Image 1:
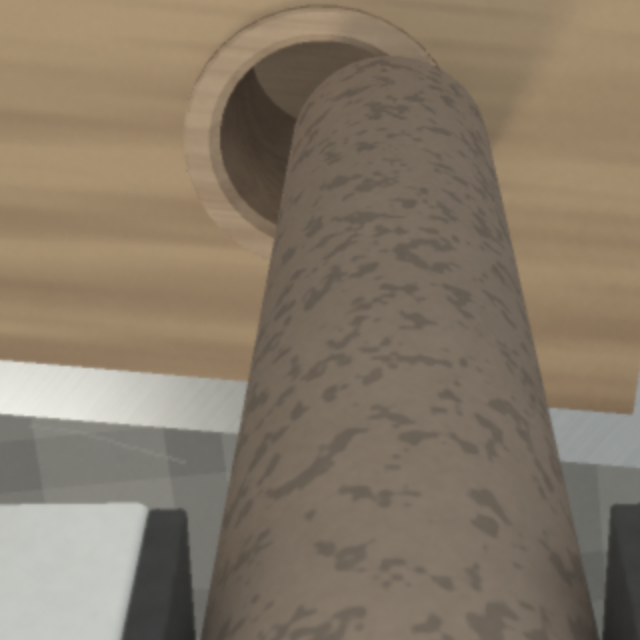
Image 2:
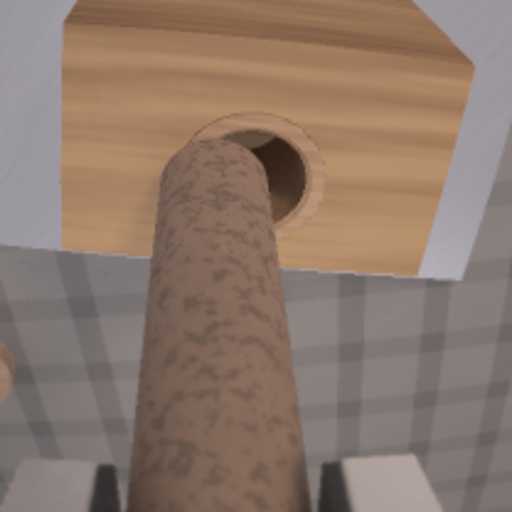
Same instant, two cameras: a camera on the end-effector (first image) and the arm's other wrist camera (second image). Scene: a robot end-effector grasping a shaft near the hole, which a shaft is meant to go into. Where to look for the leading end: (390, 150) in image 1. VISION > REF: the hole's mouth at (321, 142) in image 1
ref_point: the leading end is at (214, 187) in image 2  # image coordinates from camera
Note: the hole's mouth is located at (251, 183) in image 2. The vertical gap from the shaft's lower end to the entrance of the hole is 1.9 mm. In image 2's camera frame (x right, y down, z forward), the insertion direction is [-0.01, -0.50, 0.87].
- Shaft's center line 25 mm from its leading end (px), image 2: (215, 257)
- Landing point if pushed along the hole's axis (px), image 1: (390, 144)

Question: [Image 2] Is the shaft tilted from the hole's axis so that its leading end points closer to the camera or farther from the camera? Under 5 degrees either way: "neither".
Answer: neither
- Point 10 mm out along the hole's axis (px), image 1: (318, 174)

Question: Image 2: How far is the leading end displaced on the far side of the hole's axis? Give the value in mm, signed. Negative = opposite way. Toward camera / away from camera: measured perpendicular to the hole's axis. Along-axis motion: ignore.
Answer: -0.8

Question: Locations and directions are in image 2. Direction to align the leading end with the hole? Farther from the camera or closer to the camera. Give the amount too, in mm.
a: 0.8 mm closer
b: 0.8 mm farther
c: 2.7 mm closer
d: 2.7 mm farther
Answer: b
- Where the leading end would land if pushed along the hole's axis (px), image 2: (213, 182)
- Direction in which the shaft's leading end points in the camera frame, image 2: [-0.01, -0.50, 0.87]
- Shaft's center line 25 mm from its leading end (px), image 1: (392, 241)
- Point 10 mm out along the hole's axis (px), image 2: (253, 208)

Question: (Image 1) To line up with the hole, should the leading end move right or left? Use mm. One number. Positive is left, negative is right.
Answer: +7.7

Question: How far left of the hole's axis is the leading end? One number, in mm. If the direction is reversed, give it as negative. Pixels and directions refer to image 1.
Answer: -7.7

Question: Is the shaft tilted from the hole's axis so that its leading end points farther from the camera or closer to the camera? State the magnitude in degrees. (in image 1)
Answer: 0 degrees
